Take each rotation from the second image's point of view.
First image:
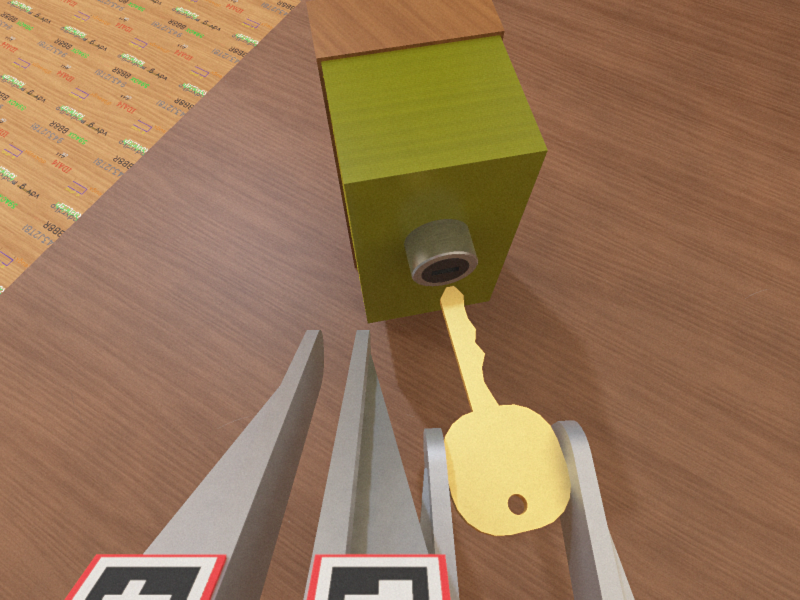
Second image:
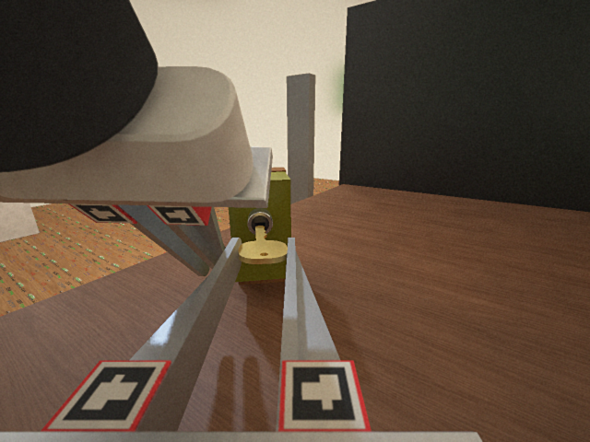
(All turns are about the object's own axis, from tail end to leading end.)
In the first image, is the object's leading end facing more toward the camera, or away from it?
Away
